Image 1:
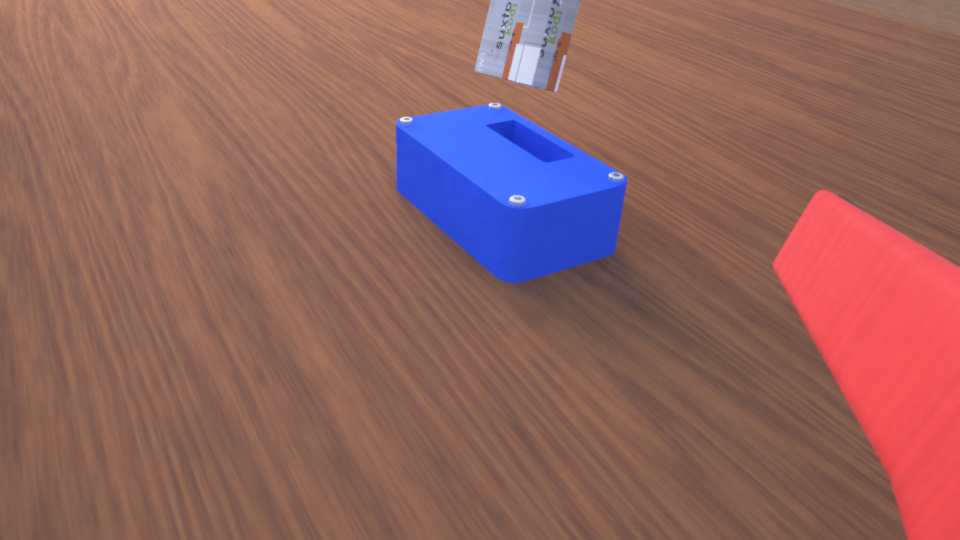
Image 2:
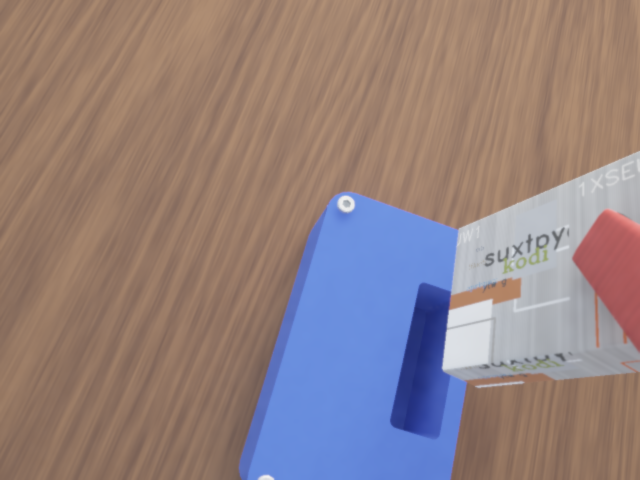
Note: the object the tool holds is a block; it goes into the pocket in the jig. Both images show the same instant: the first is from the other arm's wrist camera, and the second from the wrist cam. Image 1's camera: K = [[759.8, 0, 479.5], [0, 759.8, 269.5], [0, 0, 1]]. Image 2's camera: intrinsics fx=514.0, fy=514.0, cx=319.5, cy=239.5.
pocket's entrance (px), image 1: [528, 140]
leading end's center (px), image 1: [513, 81]
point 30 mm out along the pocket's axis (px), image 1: [535, 71]
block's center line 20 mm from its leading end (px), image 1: [525, 34]
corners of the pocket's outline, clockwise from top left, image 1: [484, 124], [514, 119], [576, 156], [545, 163]
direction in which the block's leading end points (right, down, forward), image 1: [-0.24, 0.94, 0.25]
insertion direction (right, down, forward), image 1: [-0.05, 0.85, 0.52]
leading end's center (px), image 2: [468, 303]
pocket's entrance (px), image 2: [428, 357]
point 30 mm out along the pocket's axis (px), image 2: [476, 348]
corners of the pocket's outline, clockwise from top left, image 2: [419, 280], [465, 296], [438, 441], [388, 426]
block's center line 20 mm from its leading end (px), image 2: [528, 287]
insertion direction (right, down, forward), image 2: [-0.22, 0.29, 0.93]
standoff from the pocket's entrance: 21.9 mm
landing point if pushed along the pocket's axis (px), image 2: [435, 315]
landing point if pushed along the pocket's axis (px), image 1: [510, 129]

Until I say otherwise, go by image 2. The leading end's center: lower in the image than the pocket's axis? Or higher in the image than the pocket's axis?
higher

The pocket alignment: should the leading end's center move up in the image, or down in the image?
down

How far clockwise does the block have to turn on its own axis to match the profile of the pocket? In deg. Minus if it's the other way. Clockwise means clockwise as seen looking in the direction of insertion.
-1

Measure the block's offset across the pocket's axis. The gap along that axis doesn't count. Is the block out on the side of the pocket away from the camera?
Yes

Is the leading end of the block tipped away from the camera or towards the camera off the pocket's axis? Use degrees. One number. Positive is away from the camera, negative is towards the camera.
-20

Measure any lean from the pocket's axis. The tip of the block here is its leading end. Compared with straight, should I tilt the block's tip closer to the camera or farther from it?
Farther from the camera.

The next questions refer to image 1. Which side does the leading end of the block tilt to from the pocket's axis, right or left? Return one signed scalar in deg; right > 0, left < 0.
-9
